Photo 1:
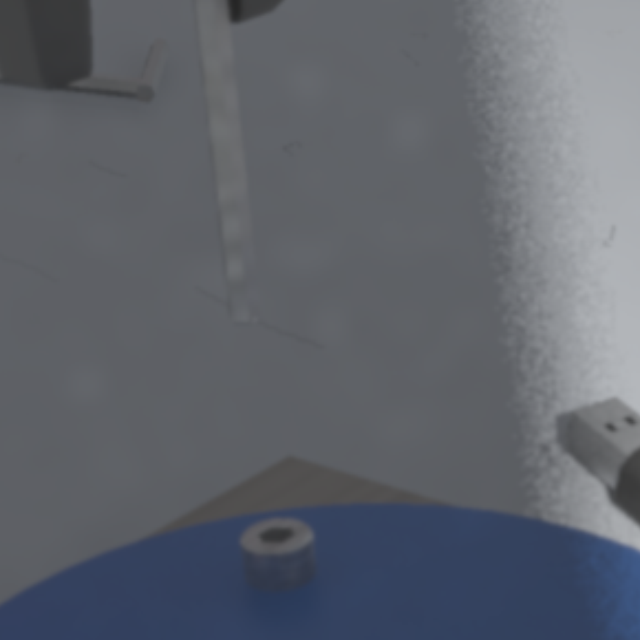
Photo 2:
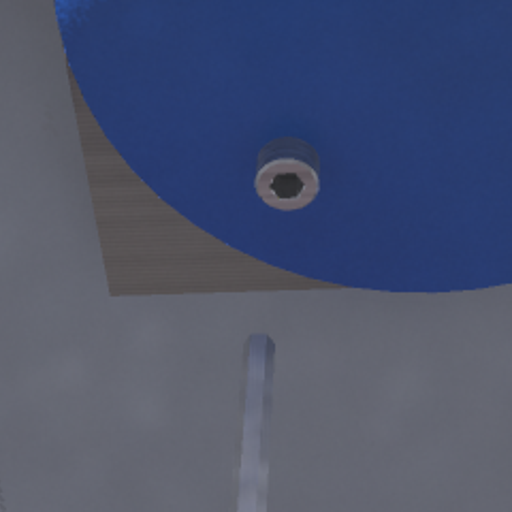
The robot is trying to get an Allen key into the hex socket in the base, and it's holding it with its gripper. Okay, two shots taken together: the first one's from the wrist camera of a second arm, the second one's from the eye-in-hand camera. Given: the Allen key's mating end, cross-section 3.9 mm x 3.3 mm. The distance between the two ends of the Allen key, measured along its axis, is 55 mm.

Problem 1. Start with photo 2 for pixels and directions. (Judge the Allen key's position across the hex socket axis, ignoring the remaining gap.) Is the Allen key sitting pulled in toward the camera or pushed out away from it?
Pushed out away from the camera, 4.4 mm.

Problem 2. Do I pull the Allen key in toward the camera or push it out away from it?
Pull it in toward the camera, 4.4 mm.

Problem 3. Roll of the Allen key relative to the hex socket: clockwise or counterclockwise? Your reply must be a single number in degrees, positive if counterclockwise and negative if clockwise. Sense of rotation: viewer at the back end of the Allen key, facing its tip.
-3

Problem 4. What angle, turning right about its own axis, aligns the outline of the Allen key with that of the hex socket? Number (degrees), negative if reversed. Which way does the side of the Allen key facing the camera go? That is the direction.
-3

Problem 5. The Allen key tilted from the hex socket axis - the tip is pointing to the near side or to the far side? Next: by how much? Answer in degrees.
0°

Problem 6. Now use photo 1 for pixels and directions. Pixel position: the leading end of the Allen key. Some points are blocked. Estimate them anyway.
(245, 318)

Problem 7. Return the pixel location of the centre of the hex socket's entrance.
(276, 534)

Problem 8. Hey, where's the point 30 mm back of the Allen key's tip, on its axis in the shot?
(216, 59)

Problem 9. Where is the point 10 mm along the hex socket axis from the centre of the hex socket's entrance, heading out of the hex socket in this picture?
(267, 460)

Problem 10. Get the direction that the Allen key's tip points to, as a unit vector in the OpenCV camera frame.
[0.17, 0.86, 0.49]

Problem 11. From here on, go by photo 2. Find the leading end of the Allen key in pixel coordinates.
(259, 342)

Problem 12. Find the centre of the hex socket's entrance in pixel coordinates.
(287, 186)

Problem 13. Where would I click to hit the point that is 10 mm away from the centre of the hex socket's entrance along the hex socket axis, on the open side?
(284, 232)

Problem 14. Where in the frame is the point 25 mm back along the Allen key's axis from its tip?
(248, 506)

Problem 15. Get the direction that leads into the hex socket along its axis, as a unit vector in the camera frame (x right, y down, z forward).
[0.00, -0.58, 0.82]

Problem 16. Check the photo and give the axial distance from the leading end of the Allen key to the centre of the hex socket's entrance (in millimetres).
26.1 mm

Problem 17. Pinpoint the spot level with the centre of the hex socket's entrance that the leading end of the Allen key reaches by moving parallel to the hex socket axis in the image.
(268, 211)

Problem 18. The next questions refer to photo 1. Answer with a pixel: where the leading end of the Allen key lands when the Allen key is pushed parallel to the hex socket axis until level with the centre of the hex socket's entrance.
(267, 516)
